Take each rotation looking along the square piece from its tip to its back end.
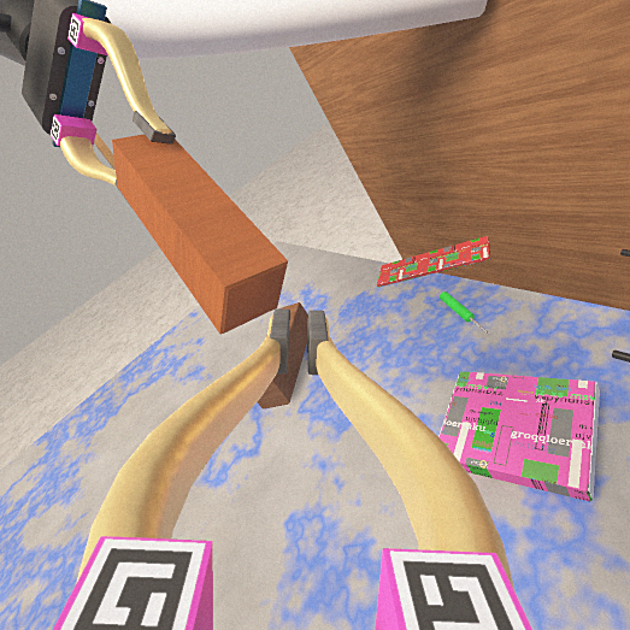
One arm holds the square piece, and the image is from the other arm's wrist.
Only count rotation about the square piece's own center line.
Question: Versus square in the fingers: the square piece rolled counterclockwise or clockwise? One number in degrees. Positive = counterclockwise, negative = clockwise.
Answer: 18.6
